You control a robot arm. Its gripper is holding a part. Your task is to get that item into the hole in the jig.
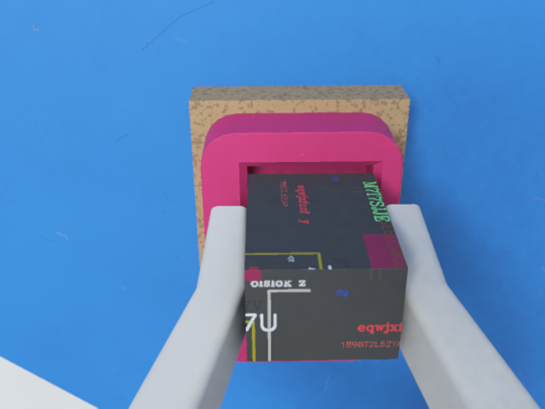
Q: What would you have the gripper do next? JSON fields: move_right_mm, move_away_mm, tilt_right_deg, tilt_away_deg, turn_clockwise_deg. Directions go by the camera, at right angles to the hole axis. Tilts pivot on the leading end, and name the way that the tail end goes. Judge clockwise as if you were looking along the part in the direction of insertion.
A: {"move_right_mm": 0.1, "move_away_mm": 0.0, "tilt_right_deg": 0, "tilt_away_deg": 0, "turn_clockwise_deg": 0}
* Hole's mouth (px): (309, 209)
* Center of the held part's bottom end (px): (310, 212)
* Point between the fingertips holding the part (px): (314, 231)
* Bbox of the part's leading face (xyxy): [248, 172, 373, 250]
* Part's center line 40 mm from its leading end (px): (322, 304)
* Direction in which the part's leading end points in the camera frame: [-0.02, -0.46, 0.89]
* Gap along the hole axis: 1.5 mm
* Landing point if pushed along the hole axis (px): (309, 210)
